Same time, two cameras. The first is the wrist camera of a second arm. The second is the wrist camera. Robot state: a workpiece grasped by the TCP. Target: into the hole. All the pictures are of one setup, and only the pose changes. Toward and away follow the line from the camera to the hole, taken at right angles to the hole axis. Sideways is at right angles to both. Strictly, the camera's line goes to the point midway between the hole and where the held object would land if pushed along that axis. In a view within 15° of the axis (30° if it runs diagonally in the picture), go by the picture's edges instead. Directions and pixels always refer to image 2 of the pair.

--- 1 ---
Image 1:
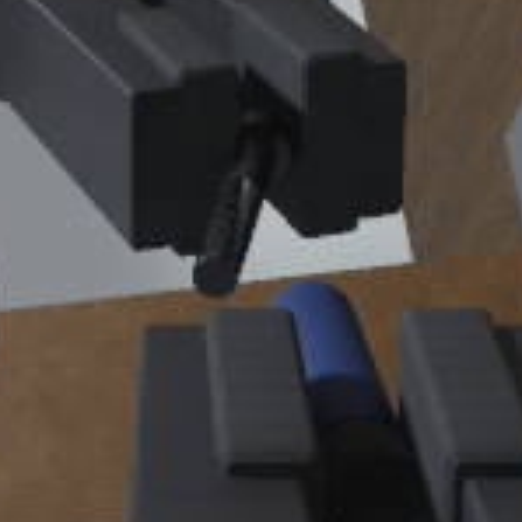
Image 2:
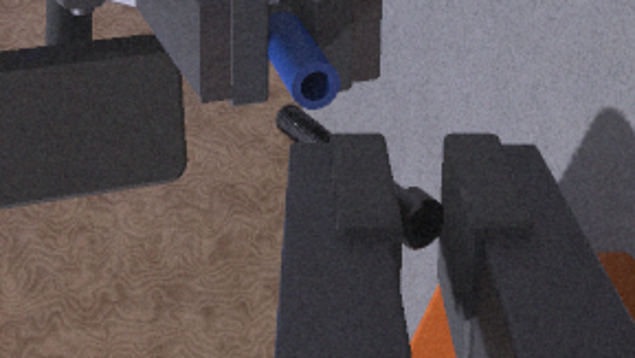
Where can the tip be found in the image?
(287, 117)

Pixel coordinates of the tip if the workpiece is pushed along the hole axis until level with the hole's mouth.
(271, 89)

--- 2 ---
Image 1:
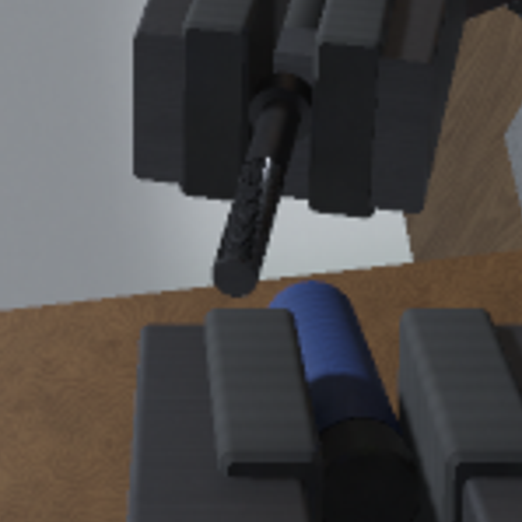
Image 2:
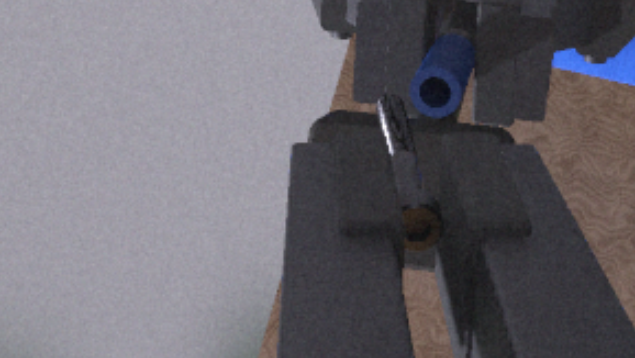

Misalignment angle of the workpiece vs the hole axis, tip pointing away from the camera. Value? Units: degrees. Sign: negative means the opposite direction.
-1

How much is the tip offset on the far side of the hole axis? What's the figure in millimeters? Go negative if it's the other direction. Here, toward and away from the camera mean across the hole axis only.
+2.7

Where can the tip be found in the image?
(390, 106)

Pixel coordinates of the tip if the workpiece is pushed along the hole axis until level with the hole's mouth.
(398, 92)

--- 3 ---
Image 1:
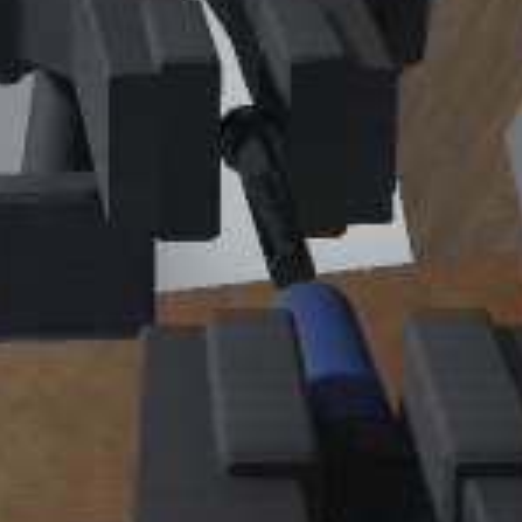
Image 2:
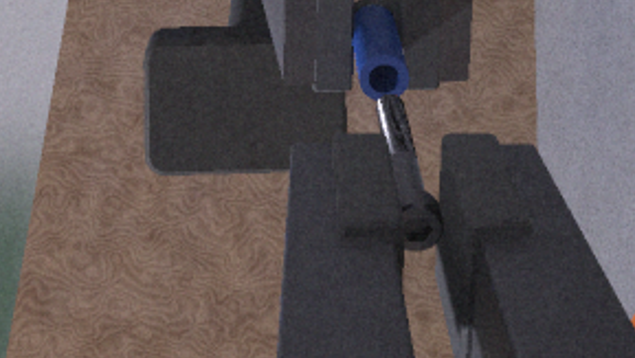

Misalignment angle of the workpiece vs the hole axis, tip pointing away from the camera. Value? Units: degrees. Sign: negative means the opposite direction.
0

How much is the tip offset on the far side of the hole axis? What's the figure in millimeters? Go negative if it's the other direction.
0.0

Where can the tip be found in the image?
(390, 106)

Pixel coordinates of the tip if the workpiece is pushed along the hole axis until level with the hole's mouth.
(384, 78)
